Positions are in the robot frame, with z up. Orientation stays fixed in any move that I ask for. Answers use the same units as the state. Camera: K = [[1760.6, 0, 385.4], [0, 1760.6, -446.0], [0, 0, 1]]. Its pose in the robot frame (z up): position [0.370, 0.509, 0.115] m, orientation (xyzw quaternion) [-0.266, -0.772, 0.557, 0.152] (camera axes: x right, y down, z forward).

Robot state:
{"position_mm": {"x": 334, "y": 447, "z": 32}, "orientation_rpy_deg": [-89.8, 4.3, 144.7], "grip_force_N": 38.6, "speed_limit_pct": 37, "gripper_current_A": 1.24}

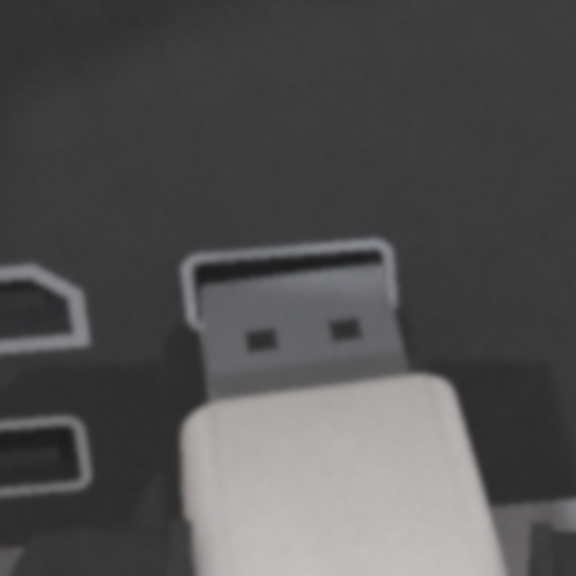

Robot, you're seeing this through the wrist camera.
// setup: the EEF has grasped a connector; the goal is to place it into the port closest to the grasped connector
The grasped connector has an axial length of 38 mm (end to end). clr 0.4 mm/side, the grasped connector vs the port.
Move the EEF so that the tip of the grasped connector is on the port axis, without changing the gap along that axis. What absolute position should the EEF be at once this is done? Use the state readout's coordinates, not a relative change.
{"x": 334, "y": 447, "z": 32}
